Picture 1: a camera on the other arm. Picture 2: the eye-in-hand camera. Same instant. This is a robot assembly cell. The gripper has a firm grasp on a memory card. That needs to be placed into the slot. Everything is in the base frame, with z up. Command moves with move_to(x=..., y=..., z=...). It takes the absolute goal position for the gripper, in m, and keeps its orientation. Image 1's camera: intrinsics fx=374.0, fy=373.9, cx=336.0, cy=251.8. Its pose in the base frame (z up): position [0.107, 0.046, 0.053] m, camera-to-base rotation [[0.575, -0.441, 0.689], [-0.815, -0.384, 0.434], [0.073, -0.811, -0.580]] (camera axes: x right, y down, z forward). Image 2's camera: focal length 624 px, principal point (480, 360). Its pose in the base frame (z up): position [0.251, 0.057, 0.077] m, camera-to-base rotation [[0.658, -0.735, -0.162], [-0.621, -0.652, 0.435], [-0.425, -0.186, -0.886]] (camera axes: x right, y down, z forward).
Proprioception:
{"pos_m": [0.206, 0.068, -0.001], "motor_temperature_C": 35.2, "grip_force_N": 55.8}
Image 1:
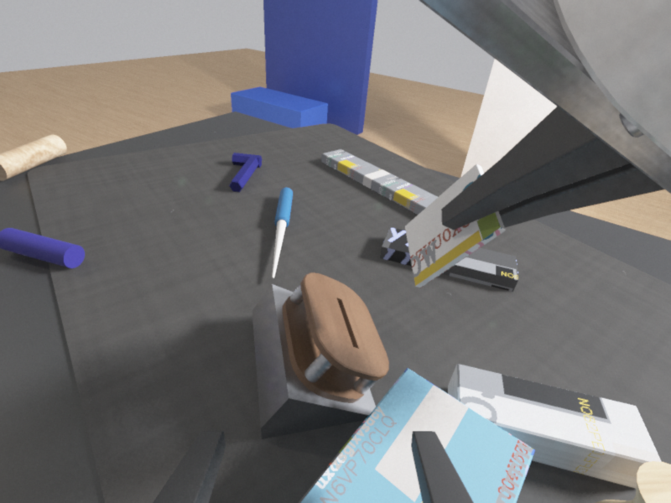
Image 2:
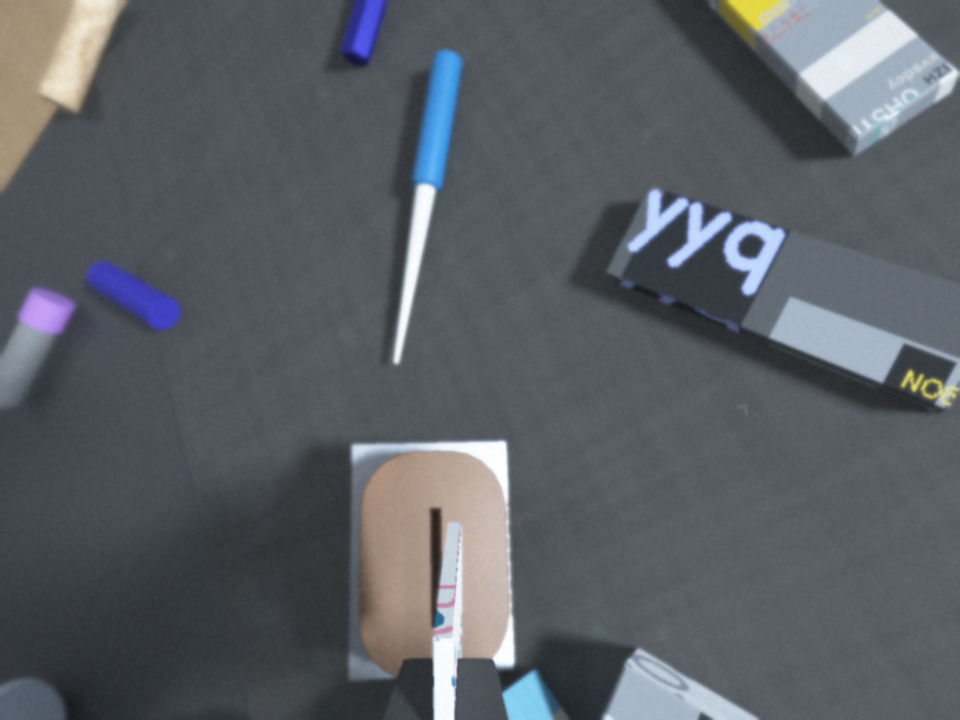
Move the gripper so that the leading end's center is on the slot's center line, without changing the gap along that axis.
move_to(x=0.206, y=0.069, z=-0.001)
